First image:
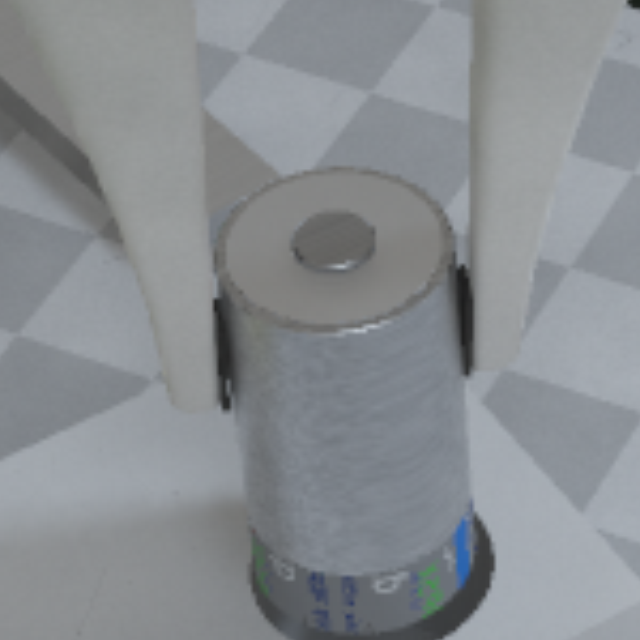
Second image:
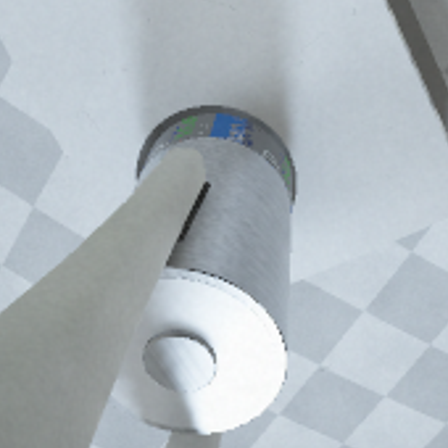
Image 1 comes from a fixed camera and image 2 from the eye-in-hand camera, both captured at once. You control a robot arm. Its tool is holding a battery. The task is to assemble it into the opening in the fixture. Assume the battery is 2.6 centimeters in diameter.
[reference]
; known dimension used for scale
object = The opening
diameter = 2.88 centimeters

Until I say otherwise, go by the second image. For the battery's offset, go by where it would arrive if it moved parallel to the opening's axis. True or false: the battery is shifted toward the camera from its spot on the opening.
True
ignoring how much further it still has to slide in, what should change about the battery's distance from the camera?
make it farther
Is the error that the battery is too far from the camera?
No
